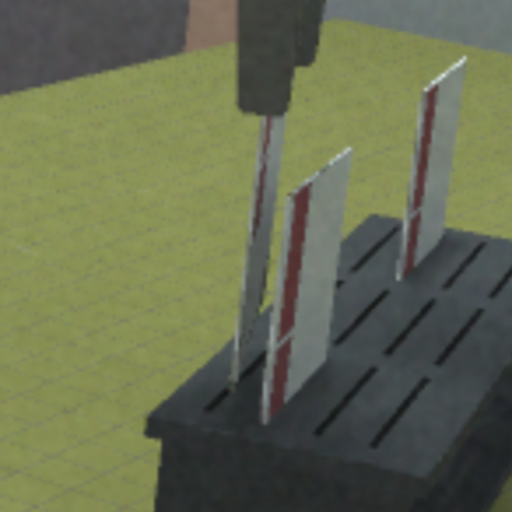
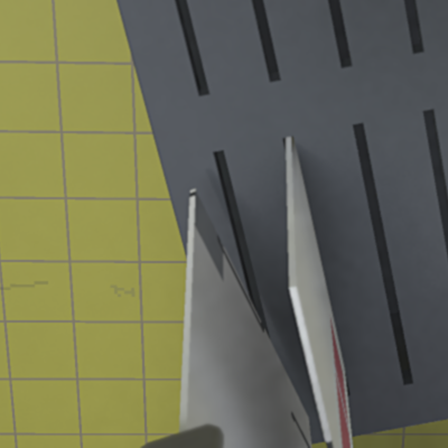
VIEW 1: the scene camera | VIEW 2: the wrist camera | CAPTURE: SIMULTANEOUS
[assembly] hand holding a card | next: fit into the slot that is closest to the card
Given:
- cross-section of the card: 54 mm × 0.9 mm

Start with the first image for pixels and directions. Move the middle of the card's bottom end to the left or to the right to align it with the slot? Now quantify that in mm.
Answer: Left, 0.3 mm

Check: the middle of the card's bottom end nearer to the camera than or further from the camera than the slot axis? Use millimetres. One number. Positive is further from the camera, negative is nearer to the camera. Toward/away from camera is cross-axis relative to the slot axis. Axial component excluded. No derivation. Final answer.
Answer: -0.3

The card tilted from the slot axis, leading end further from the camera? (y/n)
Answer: Yes

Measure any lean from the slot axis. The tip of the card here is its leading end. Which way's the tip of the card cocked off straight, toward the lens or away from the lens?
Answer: Away

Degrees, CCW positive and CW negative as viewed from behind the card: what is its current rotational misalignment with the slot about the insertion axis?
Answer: 9°

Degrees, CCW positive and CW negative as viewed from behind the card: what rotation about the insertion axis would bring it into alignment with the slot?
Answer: -9°
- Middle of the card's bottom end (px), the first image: [247, 342]
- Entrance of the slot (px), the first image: [241, 377]
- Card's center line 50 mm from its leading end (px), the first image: [271, 137]
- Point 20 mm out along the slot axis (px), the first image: [251, 294]
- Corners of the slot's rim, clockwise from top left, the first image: [202, 410], [269, 345], [277, 347], [210, 412]
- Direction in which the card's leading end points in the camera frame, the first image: [-0.09, 0.94, 0.32]
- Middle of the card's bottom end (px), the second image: [253, 310]
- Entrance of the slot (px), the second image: [251, 285]
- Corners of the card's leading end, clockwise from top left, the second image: [193, 196], [198, 194], [305, 411], [301, 413]
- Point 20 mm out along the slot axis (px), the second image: [249, 345]
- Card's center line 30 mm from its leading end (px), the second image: [259, 430]
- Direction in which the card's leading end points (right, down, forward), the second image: [-0.08, -0.45, 0.89]
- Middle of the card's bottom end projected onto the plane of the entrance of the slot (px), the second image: [254, 286]
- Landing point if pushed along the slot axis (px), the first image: [243, 378]
